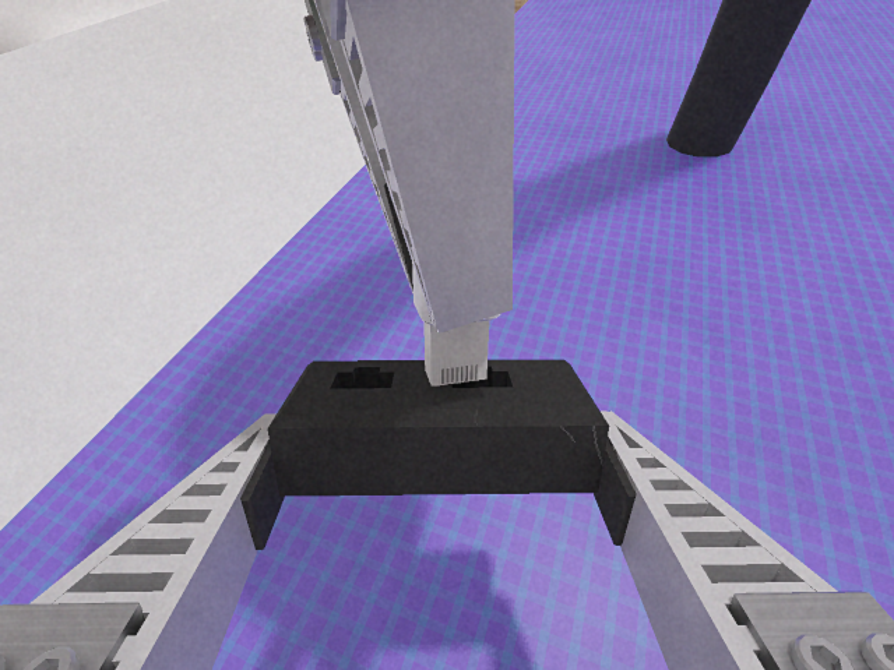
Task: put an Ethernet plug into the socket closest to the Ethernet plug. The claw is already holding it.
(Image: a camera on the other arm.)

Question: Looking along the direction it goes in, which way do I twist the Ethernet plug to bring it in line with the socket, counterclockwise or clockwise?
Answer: Twist it 13° clockwise.
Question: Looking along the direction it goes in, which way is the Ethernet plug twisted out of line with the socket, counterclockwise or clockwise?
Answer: It's twisted 13° counterclockwise out of line.
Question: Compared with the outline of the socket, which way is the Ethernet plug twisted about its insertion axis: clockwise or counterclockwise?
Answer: It's twisted counterclockwise.
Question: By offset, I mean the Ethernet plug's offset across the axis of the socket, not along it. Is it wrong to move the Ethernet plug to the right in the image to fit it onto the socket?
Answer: No
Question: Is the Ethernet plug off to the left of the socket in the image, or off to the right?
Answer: It's off to the left.
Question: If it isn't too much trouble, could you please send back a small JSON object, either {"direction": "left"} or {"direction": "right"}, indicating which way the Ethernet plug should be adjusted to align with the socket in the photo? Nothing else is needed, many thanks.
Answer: {"direction": "right"}
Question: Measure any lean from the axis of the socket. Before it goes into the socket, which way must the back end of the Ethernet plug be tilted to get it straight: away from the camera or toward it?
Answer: The back end must be tilted 5° away from the camera.
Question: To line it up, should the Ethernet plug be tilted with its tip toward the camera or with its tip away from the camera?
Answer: Tilt it 5° with its tip toward the camera.
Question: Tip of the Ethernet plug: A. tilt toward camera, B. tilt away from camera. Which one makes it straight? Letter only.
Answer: A
